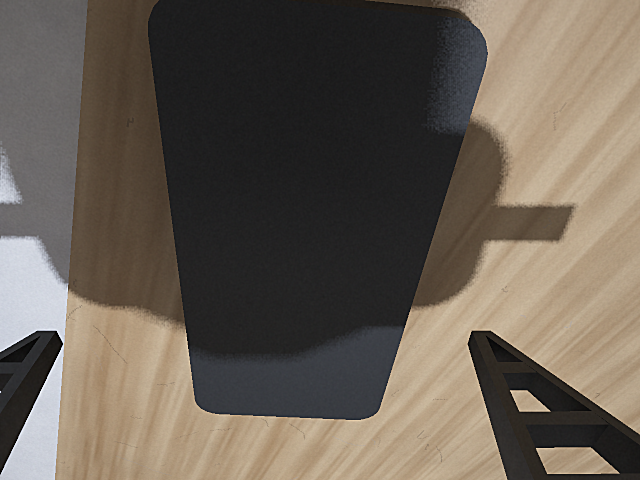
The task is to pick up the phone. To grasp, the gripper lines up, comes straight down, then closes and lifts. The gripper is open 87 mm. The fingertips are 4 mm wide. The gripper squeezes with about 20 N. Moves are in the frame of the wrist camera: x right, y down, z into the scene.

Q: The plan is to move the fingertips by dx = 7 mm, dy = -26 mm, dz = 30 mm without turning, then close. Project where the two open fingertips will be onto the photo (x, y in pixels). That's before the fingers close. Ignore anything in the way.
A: [146, 222] and [458, 223]

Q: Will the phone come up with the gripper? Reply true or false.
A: true

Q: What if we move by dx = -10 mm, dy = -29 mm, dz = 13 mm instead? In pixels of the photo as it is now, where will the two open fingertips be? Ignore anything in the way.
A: [48, 204] and [408, 205]

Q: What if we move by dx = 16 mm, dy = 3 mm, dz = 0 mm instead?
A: [136, 353] and [545, 353]

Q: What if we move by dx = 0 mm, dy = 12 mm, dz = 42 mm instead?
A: [139, 346] and [424, 346]

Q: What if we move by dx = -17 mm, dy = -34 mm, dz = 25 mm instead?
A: [48, 189] and [374, 190]

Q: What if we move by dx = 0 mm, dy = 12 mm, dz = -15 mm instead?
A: [13, 422] and [496, 420]

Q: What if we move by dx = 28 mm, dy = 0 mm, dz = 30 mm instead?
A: [223, 313] and [533, 313]
